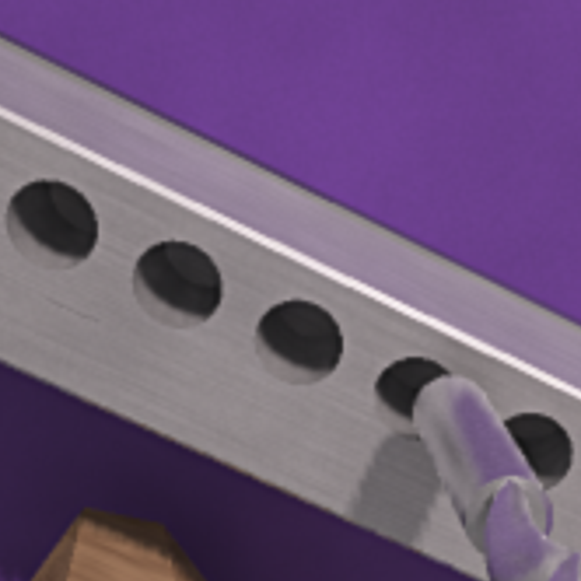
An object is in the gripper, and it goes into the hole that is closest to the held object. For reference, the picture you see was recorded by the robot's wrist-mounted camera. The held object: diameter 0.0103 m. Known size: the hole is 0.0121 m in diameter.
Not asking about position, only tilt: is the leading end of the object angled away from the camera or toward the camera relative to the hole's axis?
away

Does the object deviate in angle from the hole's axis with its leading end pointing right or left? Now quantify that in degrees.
left, 11 deg

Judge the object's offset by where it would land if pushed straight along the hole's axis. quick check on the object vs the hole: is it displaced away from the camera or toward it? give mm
toward the camera, 1.4 mm

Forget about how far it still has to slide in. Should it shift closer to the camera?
No

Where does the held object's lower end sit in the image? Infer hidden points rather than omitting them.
(449, 410)

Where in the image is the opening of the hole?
(416, 399)

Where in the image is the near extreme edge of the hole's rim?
(422, 357)

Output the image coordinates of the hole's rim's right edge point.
(459, 405)

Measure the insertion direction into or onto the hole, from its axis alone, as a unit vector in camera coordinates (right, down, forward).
[-0.04, -0.40, 0.92]

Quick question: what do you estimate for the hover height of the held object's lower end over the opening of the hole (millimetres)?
7.0 mm

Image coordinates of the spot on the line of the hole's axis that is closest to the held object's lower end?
(413, 414)

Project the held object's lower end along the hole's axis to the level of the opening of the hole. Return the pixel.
(451, 394)
